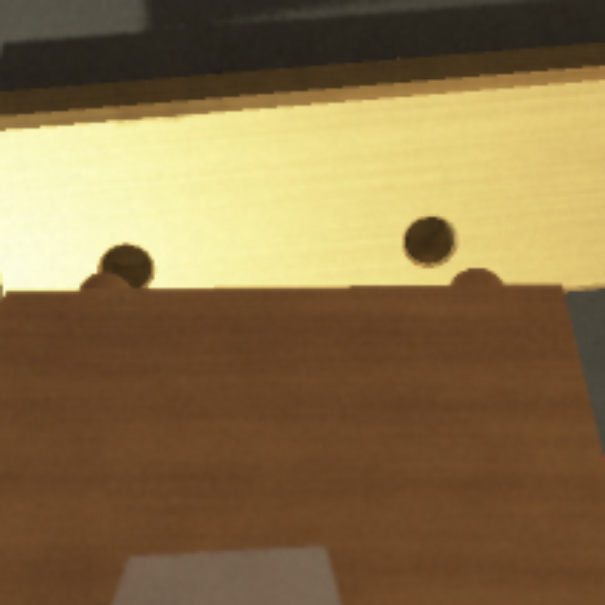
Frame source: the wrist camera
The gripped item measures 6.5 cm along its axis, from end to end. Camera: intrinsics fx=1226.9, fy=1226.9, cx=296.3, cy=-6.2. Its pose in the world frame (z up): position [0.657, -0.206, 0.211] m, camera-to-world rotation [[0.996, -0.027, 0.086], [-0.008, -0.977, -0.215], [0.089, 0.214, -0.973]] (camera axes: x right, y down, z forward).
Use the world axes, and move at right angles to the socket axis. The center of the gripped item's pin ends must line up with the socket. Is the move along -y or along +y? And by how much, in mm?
-y, 9.4 mm

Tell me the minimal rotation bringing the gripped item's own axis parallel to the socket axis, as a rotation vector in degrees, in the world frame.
[-7, 9, 0]

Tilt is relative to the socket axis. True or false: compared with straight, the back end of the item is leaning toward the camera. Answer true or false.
false

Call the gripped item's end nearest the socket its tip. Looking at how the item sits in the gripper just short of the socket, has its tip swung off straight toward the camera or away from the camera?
Its tip has swung 5° toward the camera.

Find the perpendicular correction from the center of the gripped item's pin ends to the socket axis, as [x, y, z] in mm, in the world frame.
[1.1, -9.4, 0.0]

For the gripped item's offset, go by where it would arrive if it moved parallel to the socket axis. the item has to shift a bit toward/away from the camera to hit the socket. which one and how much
away, 9.4 mm
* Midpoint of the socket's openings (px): (279, 255)
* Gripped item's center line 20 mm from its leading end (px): (274, 395)
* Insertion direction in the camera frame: [-0.09, -0.21, 0.97]
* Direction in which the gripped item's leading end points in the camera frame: [0.07, -0.33, 0.94]
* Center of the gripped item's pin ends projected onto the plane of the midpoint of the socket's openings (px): (271, 197)
